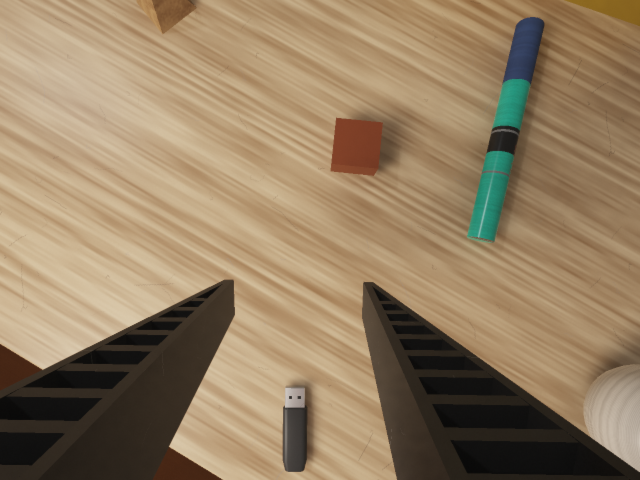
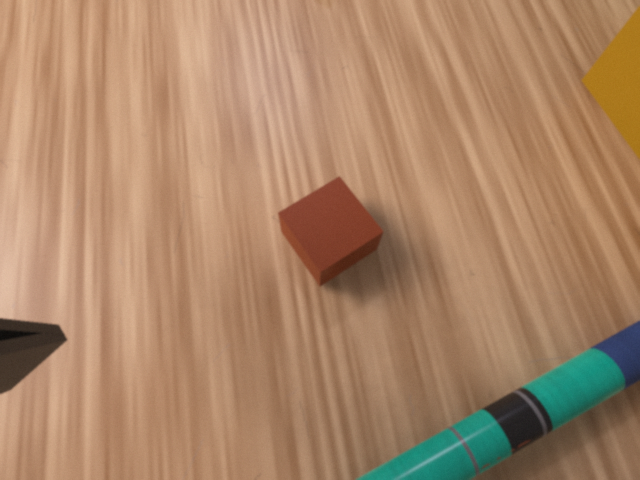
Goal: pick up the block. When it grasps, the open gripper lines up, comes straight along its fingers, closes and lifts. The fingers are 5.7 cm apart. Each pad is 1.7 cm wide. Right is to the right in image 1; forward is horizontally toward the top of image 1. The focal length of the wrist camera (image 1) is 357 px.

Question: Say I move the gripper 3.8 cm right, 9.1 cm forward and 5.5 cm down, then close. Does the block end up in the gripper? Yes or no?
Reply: Yes
